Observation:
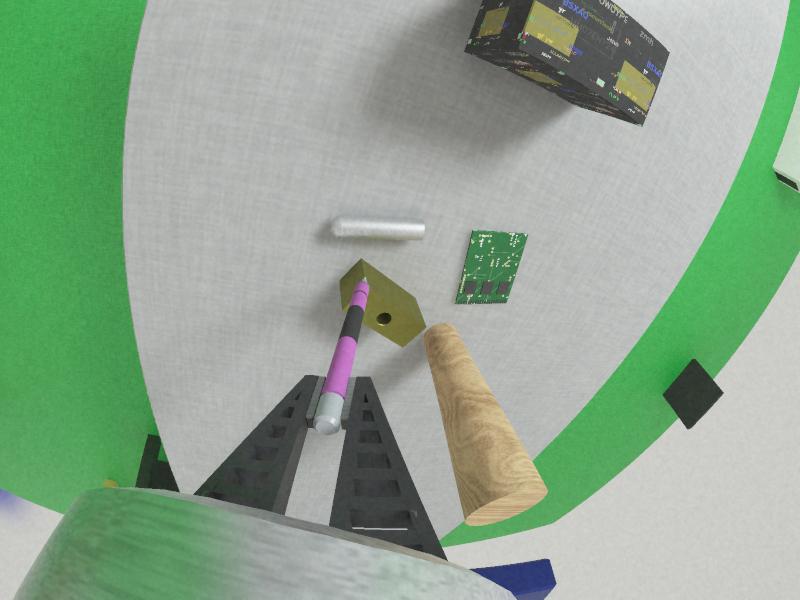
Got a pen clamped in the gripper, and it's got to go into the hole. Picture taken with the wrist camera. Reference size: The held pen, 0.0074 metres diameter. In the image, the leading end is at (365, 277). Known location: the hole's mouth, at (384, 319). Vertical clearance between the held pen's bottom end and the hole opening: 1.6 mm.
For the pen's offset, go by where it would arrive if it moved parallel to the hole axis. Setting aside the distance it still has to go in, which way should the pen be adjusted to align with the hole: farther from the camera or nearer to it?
Farther
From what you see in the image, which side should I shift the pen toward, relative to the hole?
The right
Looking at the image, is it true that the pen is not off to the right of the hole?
Yes
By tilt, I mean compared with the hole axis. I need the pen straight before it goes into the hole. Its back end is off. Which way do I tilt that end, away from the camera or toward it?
Away from the camera.
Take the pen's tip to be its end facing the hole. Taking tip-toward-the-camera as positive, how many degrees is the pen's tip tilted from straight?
-16 degrees
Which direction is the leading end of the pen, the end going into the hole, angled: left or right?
right
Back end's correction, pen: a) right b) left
a
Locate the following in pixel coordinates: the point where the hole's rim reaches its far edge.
(385, 324)
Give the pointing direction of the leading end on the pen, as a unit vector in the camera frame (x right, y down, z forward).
[0.00, -0.38, 0.93]
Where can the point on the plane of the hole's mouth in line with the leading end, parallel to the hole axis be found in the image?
(364, 276)
